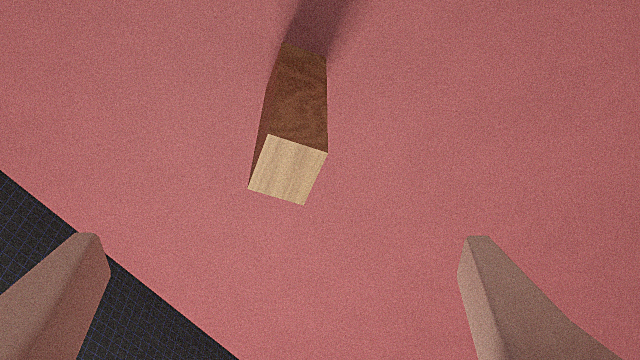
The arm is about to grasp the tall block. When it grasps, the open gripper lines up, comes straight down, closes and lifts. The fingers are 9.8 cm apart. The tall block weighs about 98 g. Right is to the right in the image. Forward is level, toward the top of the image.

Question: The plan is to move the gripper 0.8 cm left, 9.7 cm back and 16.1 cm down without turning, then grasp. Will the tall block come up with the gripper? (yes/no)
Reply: no

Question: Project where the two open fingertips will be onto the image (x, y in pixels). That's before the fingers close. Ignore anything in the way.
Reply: (214, 182) and (369, 183)

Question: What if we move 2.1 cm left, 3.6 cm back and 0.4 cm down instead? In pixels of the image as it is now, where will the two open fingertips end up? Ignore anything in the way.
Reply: (70, 326) and (374, 328)

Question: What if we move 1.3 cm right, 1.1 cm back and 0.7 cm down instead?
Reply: (165, 264) and (493, 266)

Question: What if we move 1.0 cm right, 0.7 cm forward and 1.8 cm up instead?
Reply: (113, 289) and (522, 292)
